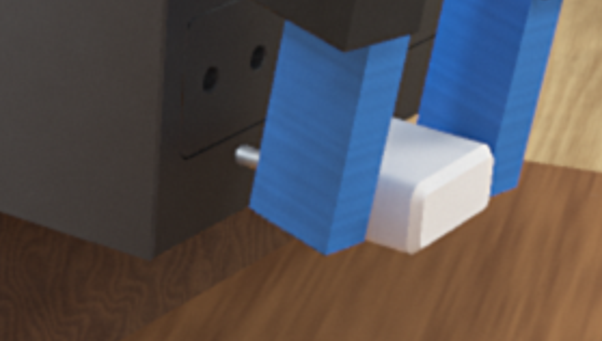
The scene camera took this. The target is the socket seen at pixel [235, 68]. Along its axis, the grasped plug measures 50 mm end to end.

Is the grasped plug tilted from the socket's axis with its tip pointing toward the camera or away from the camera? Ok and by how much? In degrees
0 deg
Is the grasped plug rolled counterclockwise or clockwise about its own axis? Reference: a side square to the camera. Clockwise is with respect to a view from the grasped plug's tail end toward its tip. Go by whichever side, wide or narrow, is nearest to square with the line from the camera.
counterclockwise
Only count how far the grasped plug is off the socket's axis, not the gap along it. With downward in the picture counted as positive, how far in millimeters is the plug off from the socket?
+14.0 mm
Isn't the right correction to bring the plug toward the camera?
Yes
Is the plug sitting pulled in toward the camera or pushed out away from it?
Pushed out away from the camera, 8.5 mm.
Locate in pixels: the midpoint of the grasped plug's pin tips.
(262, 142)
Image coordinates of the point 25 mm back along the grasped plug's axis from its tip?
(358, 171)
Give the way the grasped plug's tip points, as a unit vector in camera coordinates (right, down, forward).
[-0.89, -0.27, 0.37]
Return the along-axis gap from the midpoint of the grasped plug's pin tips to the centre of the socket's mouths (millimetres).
7.2
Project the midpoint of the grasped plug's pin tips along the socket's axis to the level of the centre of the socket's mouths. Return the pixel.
(235, 134)
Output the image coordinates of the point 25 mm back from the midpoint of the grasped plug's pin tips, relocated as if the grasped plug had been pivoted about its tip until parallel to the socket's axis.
(358, 171)
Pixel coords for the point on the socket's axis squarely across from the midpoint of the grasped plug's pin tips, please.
(262, 76)
